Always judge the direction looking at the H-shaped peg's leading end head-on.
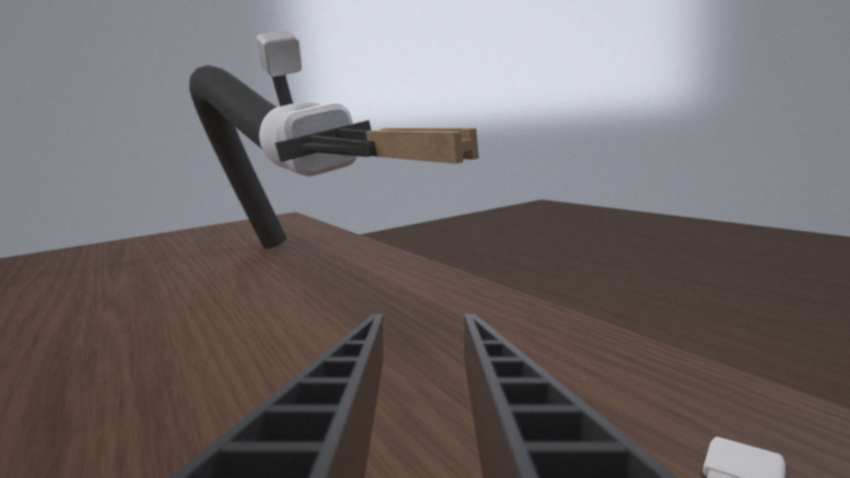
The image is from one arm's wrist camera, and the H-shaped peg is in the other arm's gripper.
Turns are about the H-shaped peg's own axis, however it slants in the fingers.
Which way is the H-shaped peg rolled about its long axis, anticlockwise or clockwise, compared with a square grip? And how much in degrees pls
Clockwise, 3.9°
